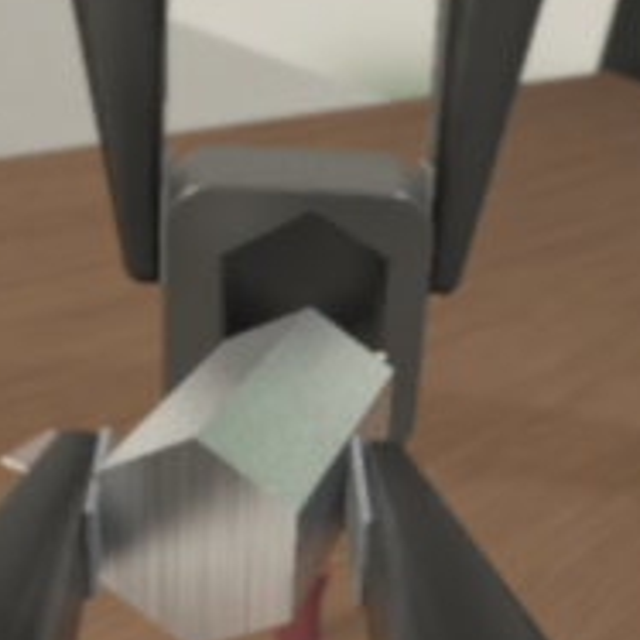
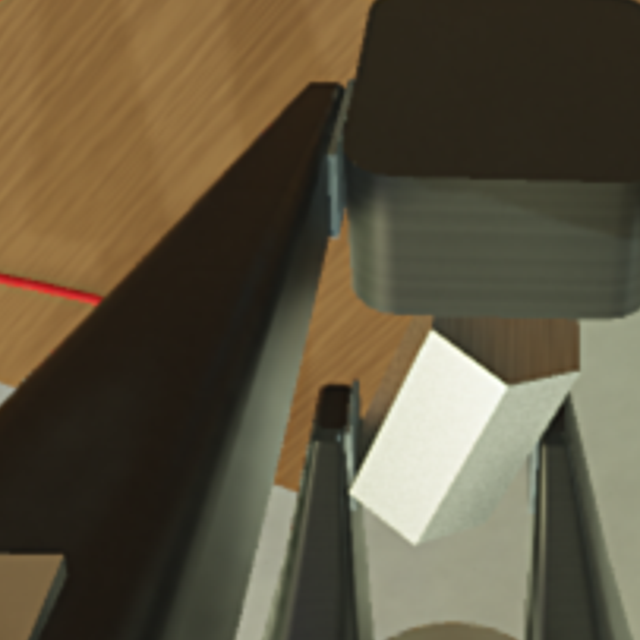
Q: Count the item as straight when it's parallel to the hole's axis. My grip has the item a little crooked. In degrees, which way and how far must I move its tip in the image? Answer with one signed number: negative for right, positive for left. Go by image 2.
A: 20°
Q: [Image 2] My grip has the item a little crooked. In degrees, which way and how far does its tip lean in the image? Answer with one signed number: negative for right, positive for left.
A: -20°
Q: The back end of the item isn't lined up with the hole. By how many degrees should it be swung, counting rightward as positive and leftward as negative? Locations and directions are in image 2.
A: +20°
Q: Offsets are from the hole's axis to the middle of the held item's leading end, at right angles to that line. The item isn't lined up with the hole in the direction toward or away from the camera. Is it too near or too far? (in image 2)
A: Too far
